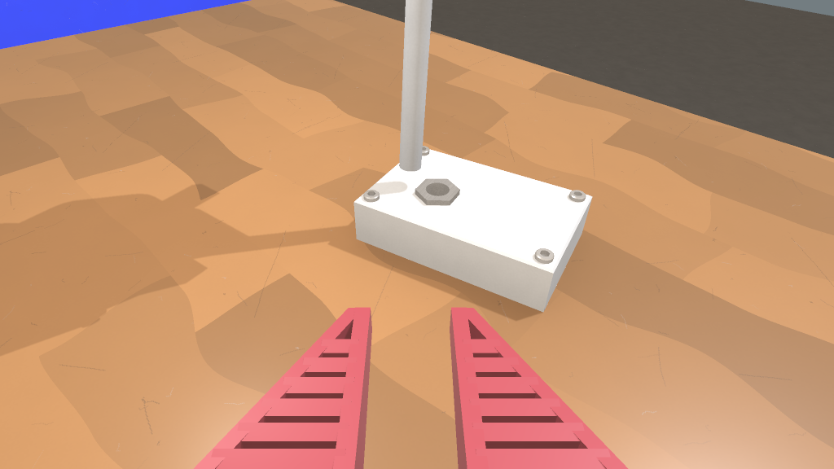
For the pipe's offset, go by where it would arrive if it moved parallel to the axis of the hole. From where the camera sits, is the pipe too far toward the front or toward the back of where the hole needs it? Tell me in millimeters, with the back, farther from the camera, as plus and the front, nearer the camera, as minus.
+6 mm
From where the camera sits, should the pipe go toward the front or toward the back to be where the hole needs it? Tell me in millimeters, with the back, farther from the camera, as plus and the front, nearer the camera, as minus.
-6 mm
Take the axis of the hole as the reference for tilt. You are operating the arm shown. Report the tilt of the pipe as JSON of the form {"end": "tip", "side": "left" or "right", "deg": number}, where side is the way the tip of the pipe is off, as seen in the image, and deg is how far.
{"end": "tip", "side": "left", "deg": 2}
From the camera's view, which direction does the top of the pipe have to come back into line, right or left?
Left
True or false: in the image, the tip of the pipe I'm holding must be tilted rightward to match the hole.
True
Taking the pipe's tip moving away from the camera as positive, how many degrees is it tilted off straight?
-3°
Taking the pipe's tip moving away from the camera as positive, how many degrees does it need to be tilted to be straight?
3°
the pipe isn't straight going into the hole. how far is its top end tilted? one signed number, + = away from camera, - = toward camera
+3°
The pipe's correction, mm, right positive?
12 mm
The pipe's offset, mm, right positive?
-12 mm
